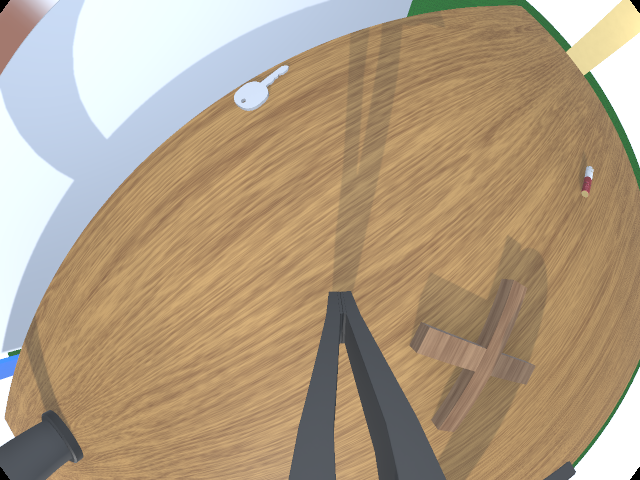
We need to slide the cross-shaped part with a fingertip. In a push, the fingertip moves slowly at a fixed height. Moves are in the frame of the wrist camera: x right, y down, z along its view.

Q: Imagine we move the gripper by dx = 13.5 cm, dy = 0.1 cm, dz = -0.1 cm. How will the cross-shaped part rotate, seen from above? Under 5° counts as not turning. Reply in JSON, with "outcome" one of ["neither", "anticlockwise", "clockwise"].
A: {"outcome": "clockwise"}

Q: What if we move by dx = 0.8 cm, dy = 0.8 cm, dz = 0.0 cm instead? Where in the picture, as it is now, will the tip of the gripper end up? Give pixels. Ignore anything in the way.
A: [354, 319]

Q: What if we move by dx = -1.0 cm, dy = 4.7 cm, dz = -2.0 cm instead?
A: [322, 395]
